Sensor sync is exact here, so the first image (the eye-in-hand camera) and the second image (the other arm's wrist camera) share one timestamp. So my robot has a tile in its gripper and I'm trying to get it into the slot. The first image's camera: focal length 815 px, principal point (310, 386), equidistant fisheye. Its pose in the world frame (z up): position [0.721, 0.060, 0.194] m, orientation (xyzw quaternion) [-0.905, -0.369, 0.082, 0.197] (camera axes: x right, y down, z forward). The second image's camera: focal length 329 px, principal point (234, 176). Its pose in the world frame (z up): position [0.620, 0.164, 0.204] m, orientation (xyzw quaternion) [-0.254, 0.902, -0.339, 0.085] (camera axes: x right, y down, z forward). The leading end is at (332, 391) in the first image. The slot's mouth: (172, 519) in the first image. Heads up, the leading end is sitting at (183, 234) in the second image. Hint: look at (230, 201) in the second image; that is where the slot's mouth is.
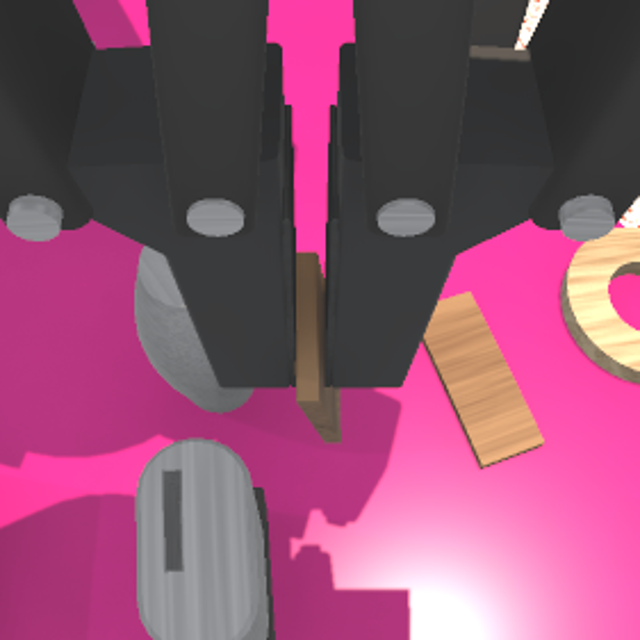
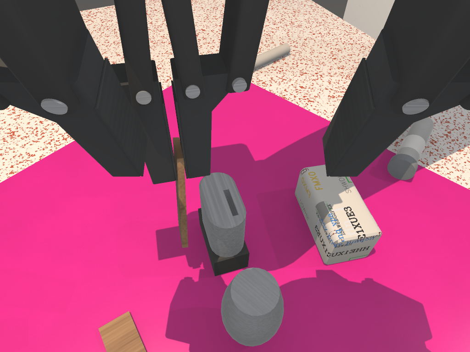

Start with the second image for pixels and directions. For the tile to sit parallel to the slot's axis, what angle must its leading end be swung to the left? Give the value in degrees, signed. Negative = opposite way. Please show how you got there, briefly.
Leading end at (183, 234)
30 mm back along its center line: (180, 183)
If it were straight, that would be at (175, 196)
The difference has a component of 4.1 px to the right
At about 2.38 px/mm, that's 4.1 / 2.38 = 1.7 mm
Its tail end leans asin(1.7 / 30) = 3° that way, so its leading end points to the left
So: -3

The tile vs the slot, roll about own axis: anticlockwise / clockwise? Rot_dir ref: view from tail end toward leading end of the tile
clockwise

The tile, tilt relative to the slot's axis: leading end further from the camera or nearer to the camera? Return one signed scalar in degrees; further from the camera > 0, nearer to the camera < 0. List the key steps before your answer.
Leading end at (183, 234)
30 mm back along its center line: (180, 183)
If it were straight, that would be at (175, 196)
The difference has a component of 14.4 px further from the camera
At about 1.83 px/mm, that's 14.4 / 1.83 = 7.9 mm
Its tail end leans asin(7.9 / 30) = 15° that way, so its leading end points nearer to the camera
So: -15

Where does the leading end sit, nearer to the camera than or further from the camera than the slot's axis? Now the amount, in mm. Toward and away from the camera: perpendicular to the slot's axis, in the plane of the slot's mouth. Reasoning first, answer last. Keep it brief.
The second image: leading end at (183, 234), slot at (230, 201)
The first image: leading end at (332, 391), slot at (172, 519)
Let g be the gap along the axis, d the offset away from the second image's camera, and s the offset to the right in the second image
s ≈ -25.9 mm
In the second image it looks -16.0 mm out along the axis: 0.59 g + 0.8 d + 0.09 s = -16.0
In the first image it looks 4.6 mm out along the axis: 0.31 g - 0.73 d + 0.61 s = 4.6
Solving: g = 9.3 mm, d = -24.0 mm
So: 24.0 mm nearer

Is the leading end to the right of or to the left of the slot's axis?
left

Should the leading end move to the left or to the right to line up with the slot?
right
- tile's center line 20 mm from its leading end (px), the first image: (324, 369)
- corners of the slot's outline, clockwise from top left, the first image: (163, 471), (180, 470), (182, 569), (165, 570)
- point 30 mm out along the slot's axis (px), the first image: (139, 464)
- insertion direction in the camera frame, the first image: [0.00, 0.42, 0.91]
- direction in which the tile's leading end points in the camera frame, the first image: [0.09, 0.17, 0.98]
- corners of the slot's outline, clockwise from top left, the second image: (223, 190), (228, 188), (238, 214), (232, 215)
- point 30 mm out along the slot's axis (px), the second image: (231, 165)
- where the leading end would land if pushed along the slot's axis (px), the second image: (184, 244)
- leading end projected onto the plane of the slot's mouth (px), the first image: (331, 412)
